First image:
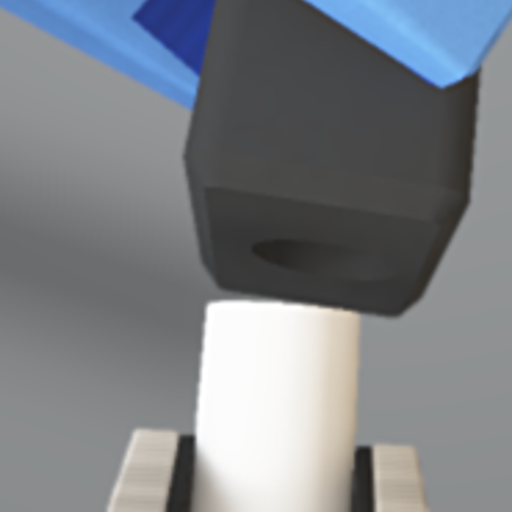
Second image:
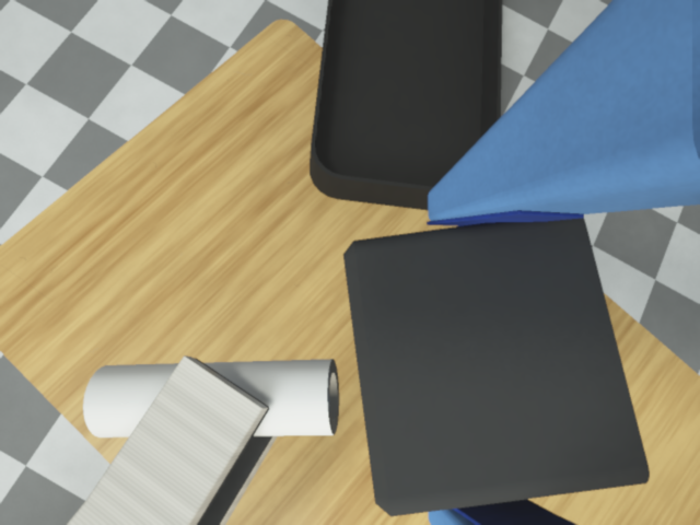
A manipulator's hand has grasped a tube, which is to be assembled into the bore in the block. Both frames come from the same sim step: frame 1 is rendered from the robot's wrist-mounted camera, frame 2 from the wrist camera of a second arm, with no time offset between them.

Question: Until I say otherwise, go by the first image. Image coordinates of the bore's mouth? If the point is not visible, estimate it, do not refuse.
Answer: (324, 260)

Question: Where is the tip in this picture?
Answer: (284, 310)

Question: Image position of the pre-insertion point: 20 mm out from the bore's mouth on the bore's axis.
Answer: (292, 488)

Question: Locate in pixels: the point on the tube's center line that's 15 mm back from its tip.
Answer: (272, 490)

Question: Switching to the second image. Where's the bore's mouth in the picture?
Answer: (360, 379)

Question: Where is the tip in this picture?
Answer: (333, 396)

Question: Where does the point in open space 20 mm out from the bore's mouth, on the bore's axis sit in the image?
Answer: (264, 392)

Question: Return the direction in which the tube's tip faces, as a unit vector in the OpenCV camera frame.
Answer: [0.99, -0.05, -0.13]

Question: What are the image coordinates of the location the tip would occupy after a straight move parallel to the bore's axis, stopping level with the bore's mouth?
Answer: (361, 392)

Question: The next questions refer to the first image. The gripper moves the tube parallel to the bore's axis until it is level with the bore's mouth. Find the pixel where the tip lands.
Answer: (293, 249)

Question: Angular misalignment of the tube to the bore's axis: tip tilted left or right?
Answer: left

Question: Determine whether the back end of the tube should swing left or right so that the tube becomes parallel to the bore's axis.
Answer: left

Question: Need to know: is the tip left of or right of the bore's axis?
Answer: left

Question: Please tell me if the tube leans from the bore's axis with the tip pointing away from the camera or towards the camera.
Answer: towards

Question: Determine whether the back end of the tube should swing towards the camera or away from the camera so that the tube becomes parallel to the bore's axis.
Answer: towards

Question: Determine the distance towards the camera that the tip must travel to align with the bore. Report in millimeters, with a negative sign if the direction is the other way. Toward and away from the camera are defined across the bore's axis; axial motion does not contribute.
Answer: -2.6

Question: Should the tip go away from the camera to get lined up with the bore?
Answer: yes
